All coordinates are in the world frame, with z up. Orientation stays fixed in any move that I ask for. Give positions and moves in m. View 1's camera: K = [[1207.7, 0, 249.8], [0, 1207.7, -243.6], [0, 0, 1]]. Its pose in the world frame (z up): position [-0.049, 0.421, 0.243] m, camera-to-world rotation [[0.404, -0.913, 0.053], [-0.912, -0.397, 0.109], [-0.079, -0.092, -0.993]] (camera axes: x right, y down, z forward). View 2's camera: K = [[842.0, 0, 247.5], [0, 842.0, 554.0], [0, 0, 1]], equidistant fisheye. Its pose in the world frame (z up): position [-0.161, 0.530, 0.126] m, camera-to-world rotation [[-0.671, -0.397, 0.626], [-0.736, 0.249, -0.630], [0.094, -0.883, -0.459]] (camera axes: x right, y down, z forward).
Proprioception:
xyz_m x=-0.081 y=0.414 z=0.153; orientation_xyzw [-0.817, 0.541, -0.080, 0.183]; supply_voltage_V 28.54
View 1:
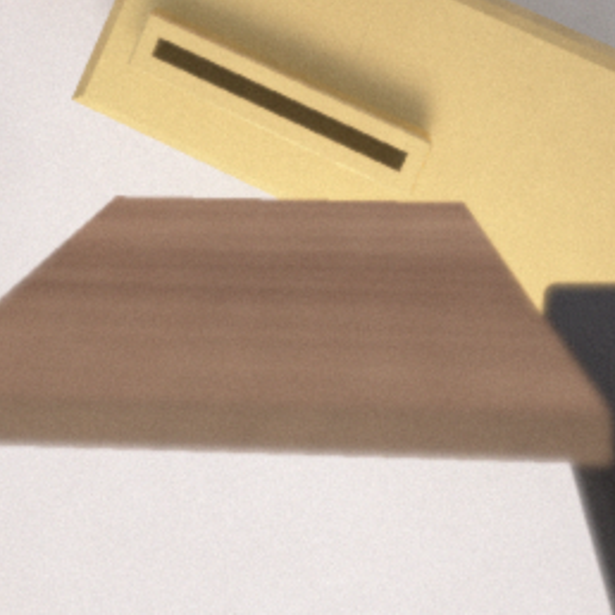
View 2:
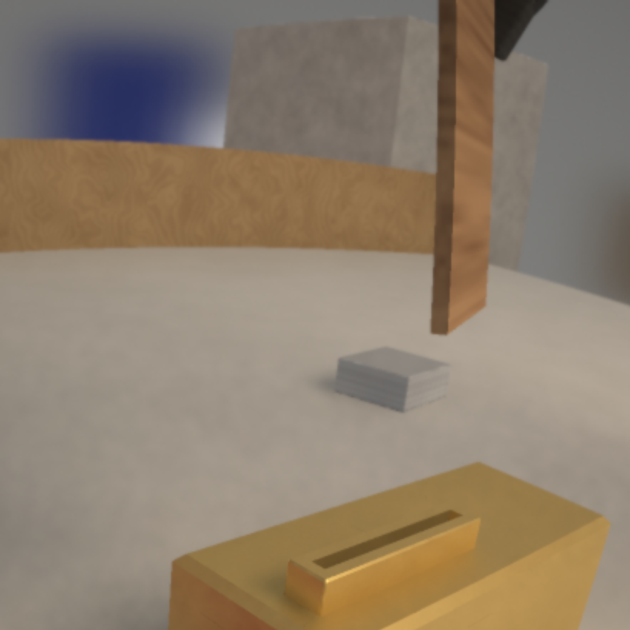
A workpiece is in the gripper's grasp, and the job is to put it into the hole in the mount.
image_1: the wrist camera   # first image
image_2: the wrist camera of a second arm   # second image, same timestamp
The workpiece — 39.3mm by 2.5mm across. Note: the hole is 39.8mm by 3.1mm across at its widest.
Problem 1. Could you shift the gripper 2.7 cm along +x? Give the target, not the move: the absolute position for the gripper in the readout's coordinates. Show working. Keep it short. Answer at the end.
Now at x=-0.081 y=0.414 z=0.153
Move by x=0.027 y=0.000 z=0.000
x: -0.081 + 0.027 = -0.054
y: 0.414 + 0.000 = 0.414
z: 0.153 + 0.000 = 0.153
Answer: x=-0.054 y=0.414 z=0.153
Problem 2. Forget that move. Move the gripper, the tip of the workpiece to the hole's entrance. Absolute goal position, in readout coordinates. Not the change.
x=-0.078 y=0.419 z=0.113
